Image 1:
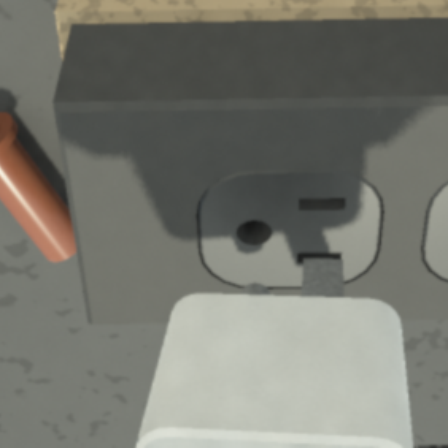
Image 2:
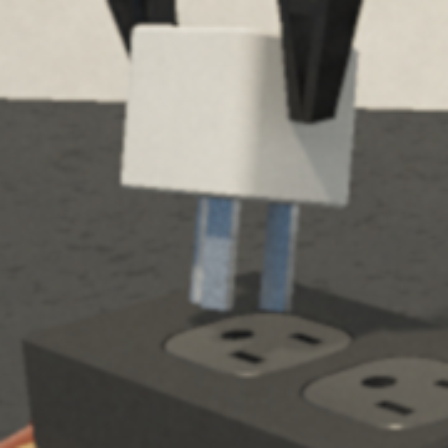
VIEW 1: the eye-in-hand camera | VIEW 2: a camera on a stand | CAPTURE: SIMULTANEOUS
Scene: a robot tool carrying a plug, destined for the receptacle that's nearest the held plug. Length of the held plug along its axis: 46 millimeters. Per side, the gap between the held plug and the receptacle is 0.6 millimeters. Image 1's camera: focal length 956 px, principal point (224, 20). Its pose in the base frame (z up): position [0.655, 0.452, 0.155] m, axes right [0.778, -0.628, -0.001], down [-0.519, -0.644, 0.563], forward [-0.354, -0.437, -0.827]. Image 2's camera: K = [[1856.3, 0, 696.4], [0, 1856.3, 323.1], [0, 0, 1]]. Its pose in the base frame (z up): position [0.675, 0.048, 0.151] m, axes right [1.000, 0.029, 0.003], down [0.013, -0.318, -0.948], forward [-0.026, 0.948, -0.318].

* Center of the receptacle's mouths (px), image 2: (258, 341)
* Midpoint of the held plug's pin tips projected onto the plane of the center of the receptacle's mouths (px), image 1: (289, 258)
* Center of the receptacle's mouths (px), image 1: (289, 232)
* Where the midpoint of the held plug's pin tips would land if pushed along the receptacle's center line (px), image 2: (229, 351)
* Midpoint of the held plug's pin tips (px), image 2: (226, 308)
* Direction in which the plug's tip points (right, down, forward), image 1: [0.11, -0.32, 0.94]
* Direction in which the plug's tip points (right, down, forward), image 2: [-0.09, 0.99, 0.05]
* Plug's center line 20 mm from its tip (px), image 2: (235, 192)
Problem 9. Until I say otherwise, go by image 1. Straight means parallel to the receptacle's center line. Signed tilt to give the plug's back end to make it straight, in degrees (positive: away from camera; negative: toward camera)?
+16°
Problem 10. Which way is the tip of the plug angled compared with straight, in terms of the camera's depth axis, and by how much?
Away from the camera, 16°
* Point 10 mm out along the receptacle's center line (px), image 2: (254, 287)
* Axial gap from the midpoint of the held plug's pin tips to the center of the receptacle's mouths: 7.7 mm
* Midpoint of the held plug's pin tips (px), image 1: (292, 294)
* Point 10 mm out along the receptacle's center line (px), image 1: (293, 279)
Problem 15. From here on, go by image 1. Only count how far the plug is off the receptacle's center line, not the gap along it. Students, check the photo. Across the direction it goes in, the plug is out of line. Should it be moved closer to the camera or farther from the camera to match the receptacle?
Closer
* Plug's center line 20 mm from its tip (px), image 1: (285, 377)
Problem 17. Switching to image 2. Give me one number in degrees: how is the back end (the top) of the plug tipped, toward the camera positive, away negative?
-14°
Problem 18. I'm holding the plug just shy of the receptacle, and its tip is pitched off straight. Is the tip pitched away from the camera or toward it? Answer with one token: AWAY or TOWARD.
TOWARD
